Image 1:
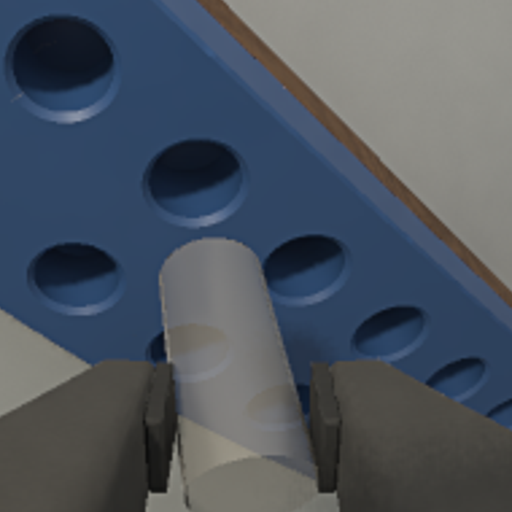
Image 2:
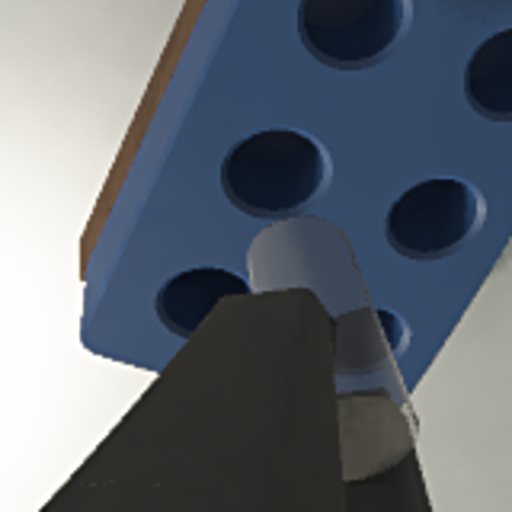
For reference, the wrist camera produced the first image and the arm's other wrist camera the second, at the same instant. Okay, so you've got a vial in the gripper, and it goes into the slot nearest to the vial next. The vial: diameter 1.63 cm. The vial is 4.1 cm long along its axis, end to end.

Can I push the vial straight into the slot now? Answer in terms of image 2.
Yes. It's lined up and straight, so guide it straight in.
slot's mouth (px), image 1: [196, 184]
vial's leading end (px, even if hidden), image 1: [209, 273]
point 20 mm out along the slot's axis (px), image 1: [209, 251]
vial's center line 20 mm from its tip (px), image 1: [227, 365]
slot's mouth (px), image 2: [276, 174]
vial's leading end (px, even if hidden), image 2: [299, 253]
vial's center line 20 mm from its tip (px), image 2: [320, 333]
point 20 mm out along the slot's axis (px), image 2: [292, 233]
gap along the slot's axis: 25 mm
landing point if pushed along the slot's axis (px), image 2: [278, 176]
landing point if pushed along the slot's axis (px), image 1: [193, 185]
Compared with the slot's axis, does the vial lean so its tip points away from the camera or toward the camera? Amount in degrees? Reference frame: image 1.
0°
